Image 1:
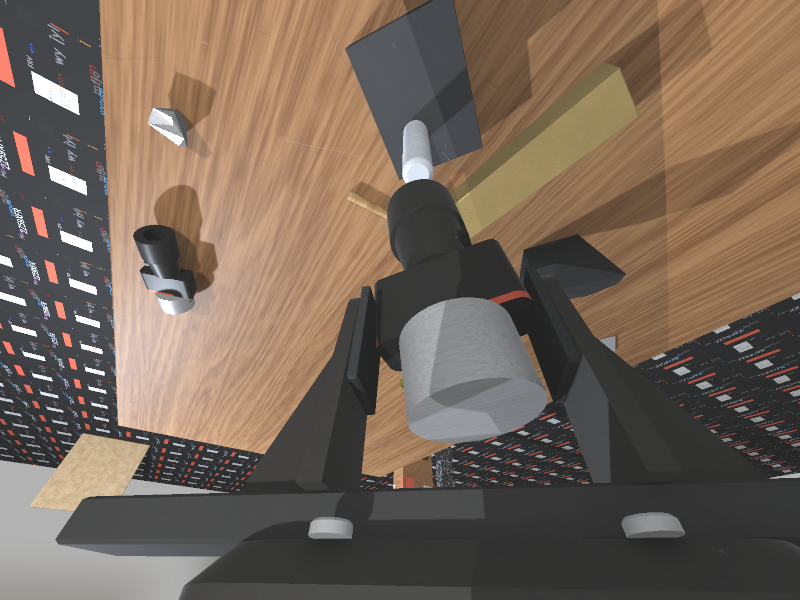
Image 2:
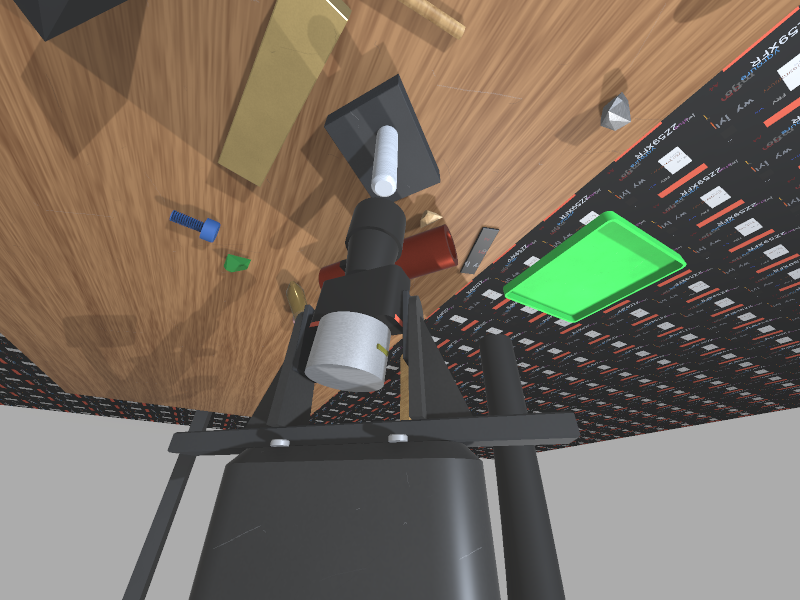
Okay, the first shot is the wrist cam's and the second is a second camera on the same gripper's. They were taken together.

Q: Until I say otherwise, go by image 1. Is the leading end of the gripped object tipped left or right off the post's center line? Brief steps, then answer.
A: Leading end at (420, 212)
50 mm back along its center line: (448, 312)
If it were straight, that would be at (426, 316)
The difference has a component of 21.5 px right
At about 4.11 px/mm, that's 21.5 / 4.11 = 5.2 mm
Its tail end leans asin(5.2 / 50) = 6° that way, so its leading end points left
So: left
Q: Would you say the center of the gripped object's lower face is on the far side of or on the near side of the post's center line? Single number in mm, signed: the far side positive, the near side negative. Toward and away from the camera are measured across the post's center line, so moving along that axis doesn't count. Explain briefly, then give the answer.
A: Image 1: leading end at (420, 212), post at (417, 175)
Image 2: leading end at (379, 219), post at (383, 188)
Let g be the gap along the axis, d the offset away from image 1's camera, and s the offset to the right in image 1
s ≈ 0.1 mm
In image 1 it looks 12.4 mm out along the axis: 0.39 g + 0.92 d = 12.4
In image 2 it looks 13.4 mm out along the axis: 0.57 g - 0.79 d + 0.23 s = 13.4
Solving: g = 26.5 mm, d = 2.2 mm
So: +2.2
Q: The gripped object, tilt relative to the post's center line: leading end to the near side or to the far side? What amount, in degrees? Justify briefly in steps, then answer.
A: If it were straight, the gripped object would be seen about 29° from end-on
It's seen about 29° from end-on
Its tail end leans 29 - 29 = 0°
So: 0°
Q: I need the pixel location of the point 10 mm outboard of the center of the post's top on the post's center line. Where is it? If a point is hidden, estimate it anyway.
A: (418, 186)
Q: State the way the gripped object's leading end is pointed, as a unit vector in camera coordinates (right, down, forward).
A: [-0.09, -0.70, 0.71]
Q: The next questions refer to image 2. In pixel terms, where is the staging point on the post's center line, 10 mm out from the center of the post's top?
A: (382, 200)
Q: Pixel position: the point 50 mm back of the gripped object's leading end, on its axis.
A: (359, 311)
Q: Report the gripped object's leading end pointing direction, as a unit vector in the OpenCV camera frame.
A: [0.11, -0.83, 0.55]
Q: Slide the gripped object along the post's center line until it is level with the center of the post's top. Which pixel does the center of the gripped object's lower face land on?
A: (382, 184)
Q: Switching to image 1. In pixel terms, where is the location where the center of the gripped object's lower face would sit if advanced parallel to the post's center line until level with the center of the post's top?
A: (418, 180)
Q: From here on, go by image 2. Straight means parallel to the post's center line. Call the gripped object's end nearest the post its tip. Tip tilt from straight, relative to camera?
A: 2° toward the camera.
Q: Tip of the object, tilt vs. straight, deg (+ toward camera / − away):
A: 2°
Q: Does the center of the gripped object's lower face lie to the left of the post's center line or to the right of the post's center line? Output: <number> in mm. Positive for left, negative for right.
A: +0.7
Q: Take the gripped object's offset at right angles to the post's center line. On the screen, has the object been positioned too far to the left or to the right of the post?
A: It has been positioned too far to the left.
